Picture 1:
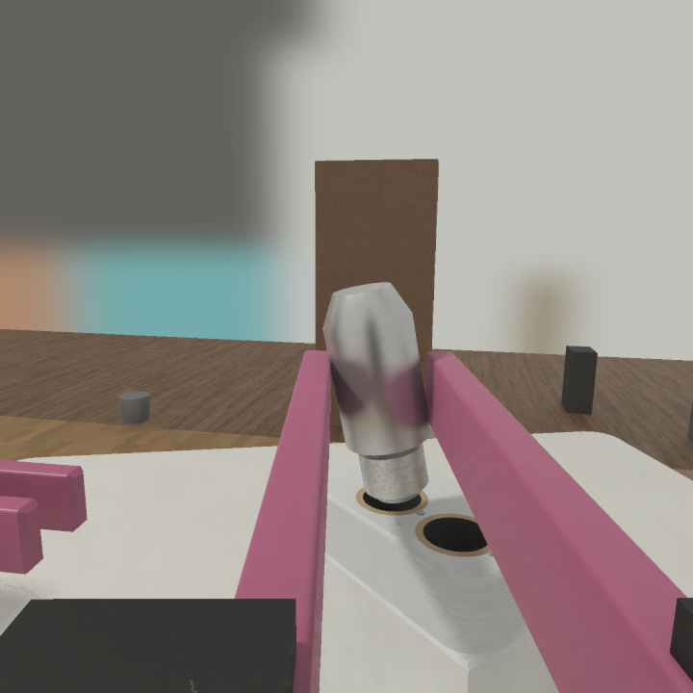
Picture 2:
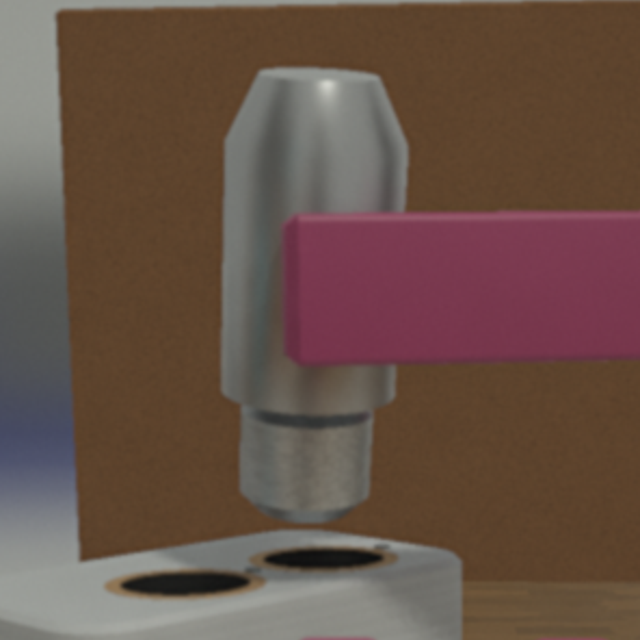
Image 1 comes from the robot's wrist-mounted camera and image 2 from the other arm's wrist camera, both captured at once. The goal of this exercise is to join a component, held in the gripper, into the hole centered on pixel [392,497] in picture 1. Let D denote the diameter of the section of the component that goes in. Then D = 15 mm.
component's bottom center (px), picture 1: (397, 491)
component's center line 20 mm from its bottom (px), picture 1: (383, 411)
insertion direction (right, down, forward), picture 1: [-0.01, 0.98, 0.20]
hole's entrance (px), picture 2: (185, 583)
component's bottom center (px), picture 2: (303, 507)
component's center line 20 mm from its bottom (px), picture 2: (309, 338)
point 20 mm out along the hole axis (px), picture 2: (180, 411)
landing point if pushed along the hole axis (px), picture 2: (304, 579)
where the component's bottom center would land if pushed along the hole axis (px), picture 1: (397, 524)
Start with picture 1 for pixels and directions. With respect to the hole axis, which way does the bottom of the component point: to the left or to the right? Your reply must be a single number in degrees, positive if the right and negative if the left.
11
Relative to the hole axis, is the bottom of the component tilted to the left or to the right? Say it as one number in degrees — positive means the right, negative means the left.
11
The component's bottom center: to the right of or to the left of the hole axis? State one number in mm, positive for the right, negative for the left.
1
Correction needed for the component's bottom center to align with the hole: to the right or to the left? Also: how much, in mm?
1 mm left
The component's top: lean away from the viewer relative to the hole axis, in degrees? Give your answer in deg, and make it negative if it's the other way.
-3
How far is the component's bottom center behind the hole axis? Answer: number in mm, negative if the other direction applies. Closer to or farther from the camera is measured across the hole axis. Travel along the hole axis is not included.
-14
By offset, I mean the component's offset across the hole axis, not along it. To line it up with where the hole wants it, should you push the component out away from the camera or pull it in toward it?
Push out
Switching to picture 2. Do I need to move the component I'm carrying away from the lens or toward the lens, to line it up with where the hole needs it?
I need to move it toward the lens.
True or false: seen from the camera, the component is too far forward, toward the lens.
False
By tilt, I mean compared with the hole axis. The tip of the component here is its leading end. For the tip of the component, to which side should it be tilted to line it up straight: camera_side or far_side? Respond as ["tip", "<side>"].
["tip", "camera_side"]
